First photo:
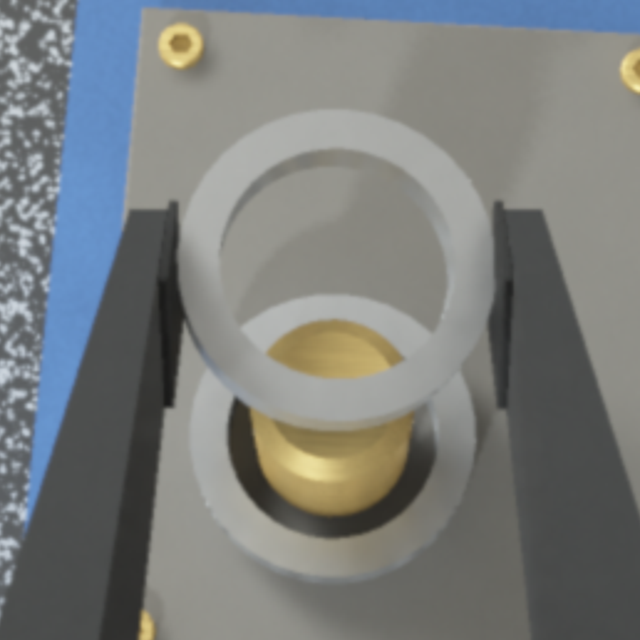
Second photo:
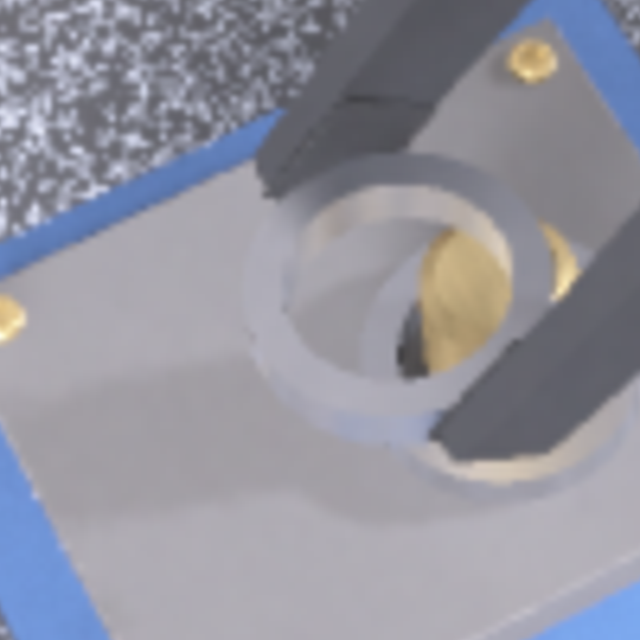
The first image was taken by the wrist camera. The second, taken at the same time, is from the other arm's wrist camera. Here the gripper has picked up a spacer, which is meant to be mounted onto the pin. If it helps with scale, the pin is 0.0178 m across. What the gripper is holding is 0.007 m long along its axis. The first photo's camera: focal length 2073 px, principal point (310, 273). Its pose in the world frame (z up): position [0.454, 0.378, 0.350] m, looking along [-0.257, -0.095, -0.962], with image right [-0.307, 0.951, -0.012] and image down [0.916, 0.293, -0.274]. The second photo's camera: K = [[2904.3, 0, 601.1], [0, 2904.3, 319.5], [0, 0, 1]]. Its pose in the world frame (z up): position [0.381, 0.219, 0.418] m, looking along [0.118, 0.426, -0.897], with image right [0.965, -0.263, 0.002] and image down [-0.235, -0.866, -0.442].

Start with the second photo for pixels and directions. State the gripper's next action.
Tilt the spacer's back end 5° to the near side, pivoting on its bottom. Shift the spacer 1.1 cm right and 0.5 cm to the far side. Then slide it straight on.
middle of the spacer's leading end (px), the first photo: (333, 277)
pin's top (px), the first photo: (332, 395)
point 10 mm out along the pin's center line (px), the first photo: (332, 374)
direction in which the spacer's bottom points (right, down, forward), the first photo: [-0.06, 0.24, 0.97]
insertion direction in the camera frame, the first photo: [0.01, 0.27, 0.96]
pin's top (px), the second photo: (498, 273)
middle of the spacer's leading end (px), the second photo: (401, 312)
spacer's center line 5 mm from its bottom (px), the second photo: (398, 288)
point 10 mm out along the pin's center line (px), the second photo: (495, 230)
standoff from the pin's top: 0.3 cm
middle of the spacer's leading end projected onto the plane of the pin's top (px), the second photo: (403, 326)
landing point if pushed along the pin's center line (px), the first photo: (333, 285)
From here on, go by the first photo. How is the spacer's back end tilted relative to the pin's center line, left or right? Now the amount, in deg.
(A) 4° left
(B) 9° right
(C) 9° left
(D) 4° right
D
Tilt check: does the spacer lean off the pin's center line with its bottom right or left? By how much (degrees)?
left, 4°
